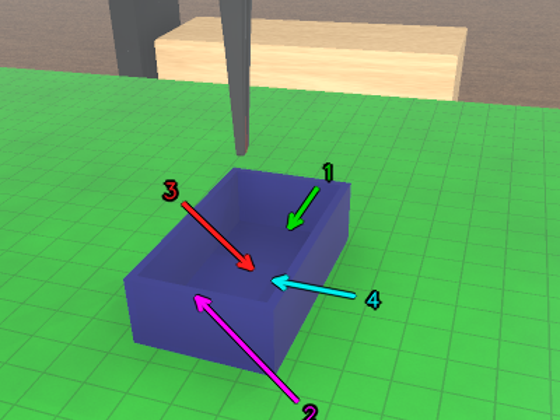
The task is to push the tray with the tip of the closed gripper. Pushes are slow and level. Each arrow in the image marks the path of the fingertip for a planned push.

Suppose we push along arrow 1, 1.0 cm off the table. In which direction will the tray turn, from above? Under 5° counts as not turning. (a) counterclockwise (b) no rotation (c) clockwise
b
